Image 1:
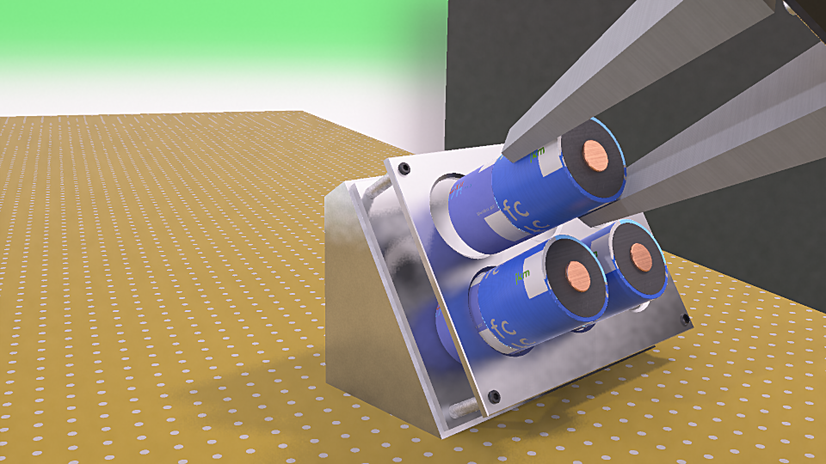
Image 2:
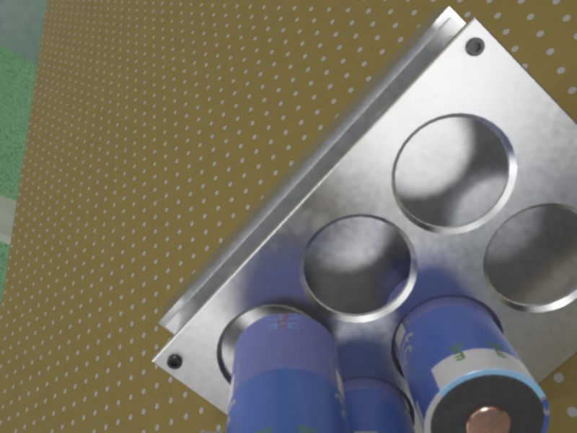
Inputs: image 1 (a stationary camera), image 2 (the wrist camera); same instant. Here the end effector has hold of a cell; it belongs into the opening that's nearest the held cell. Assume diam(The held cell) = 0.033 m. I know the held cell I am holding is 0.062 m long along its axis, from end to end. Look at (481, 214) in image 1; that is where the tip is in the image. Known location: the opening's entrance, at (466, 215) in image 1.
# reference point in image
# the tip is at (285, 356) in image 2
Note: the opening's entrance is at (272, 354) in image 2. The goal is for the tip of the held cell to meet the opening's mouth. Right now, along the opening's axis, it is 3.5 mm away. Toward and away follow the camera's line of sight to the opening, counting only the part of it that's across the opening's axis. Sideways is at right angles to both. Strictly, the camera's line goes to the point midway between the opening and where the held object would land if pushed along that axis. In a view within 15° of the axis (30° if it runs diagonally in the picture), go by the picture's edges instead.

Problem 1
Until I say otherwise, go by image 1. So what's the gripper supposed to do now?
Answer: Tilt the cell's rear end 2.7° up in the image and 3.8° farther from the camera, pivoting on its tip. Shift the cell 3 mm up in the image and 3 mm closer to the camera. Then push it straight in.
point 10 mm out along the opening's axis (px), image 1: (482, 205)
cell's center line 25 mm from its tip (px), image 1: (523, 193)
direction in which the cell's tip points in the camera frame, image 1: [-0.57, 0.31, 0.76]
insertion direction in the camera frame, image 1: [-0.59, 0.37, 0.72]
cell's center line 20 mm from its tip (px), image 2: (286, 399)
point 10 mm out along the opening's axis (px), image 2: (272, 372)
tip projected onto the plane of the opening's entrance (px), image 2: (285, 349)
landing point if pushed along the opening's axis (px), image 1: (475, 218)
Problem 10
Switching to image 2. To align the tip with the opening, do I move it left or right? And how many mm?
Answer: 4 mm left
